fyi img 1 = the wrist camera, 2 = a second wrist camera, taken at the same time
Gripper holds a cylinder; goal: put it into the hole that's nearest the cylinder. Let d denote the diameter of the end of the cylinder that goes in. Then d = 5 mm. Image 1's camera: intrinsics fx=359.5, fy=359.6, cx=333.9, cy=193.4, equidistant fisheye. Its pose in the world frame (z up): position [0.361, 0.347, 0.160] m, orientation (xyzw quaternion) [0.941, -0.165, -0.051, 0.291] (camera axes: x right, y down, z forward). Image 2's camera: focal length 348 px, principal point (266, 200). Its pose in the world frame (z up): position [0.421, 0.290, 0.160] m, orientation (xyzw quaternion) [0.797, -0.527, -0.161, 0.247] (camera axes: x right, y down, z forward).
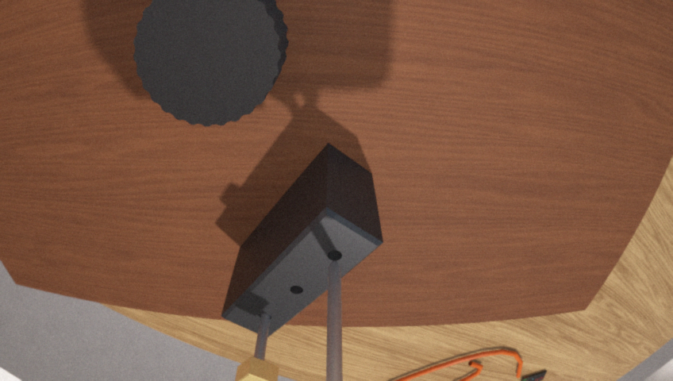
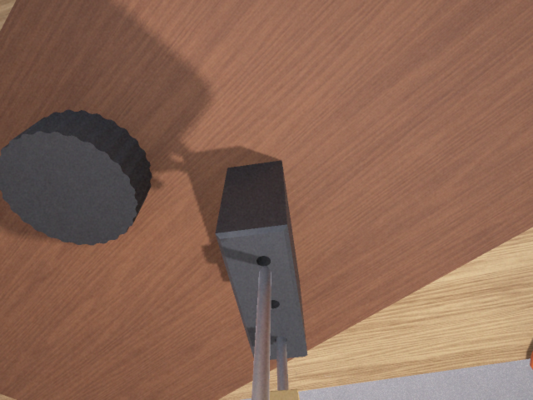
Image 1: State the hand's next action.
Tilt the cylinder's rear end 2 deg further from the camera, pivoting on its tip. Move the cylinder 1.1 mm nearer to the camera. Then guide it straight in.
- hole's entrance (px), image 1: (334, 255)
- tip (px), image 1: (334, 262)
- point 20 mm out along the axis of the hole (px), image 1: (334, 293)
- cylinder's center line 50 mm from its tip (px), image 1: (334, 373)
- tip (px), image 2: (265, 267)
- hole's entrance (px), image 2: (263, 261)
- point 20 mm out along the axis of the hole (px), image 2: (263, 299)
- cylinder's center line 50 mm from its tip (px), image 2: (260, 390)
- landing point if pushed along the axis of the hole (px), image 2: (265, 262)
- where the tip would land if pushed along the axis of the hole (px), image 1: (334, 257)
